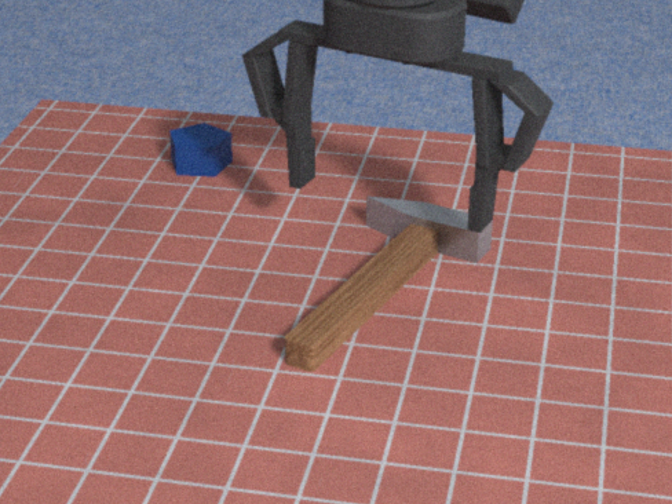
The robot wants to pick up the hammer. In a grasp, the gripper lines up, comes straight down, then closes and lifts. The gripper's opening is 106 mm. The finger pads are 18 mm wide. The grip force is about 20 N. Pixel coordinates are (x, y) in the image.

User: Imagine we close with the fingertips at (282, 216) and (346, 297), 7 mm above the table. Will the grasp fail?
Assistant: Yes
